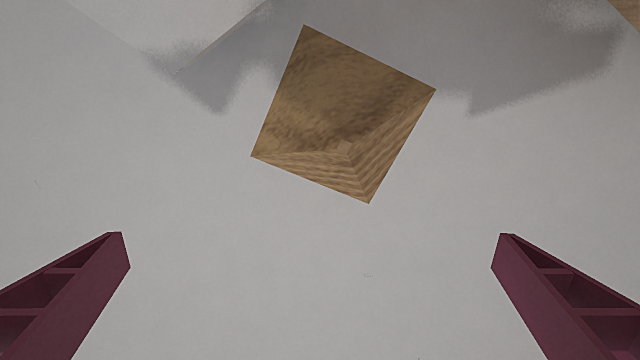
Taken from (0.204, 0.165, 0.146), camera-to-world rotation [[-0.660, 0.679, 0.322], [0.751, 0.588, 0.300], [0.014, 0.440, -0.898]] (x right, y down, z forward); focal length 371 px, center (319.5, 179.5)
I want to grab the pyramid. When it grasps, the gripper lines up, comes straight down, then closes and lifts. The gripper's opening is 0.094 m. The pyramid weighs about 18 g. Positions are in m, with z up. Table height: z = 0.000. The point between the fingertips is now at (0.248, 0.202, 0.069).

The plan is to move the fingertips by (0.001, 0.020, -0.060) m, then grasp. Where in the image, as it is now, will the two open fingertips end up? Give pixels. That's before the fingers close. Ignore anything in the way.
(236, 188) and (460, 189)

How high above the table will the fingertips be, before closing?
0.009 m

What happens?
It slips out of the fingers as they lift.
